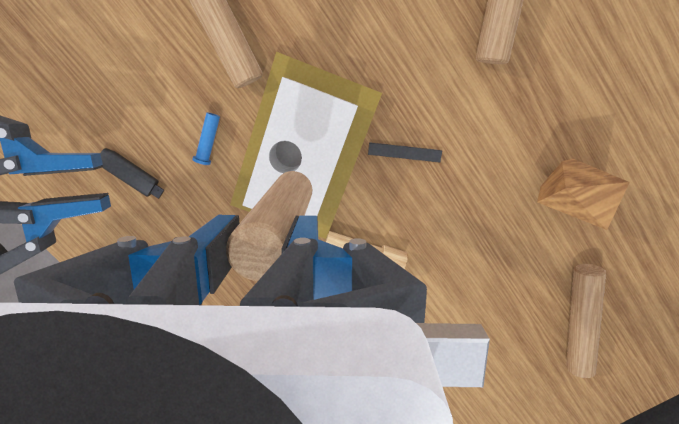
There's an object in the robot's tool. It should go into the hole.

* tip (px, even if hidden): (293, 189)
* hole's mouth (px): (285, 157)
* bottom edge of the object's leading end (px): (294, 205)
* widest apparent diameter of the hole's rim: 34 px
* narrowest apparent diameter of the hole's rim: 32 px
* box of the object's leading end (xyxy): [277, 172, 310, 205]
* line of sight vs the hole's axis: 12 deg
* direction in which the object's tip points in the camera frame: [0.02, -0.29, 0.96]
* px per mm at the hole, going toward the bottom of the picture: 1.6
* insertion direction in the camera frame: [0.02, -0.29, 0.96]
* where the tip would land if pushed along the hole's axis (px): (302, 174)
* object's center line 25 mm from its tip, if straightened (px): (286, 201)

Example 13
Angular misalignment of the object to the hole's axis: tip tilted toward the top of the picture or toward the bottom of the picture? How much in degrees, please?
0 deg

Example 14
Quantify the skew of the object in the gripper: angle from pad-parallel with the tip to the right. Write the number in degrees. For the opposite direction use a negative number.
0

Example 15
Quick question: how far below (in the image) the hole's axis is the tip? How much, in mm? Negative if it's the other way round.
+10.9

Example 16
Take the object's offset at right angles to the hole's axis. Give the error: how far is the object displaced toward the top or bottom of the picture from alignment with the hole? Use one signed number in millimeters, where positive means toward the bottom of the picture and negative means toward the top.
+10.9 mm
